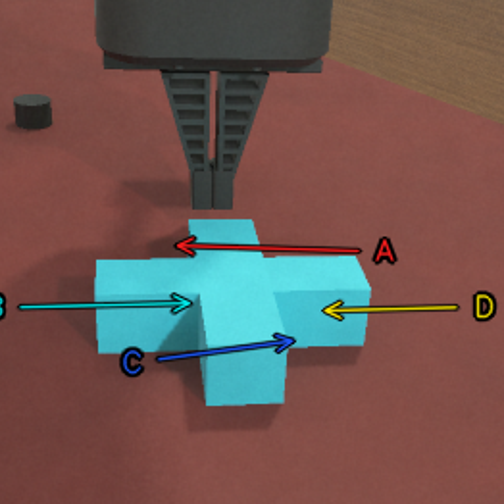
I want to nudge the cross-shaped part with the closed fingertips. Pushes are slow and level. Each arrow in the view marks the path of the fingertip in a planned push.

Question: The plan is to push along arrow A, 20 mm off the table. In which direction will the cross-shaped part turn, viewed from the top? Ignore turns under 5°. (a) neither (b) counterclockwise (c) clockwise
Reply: b
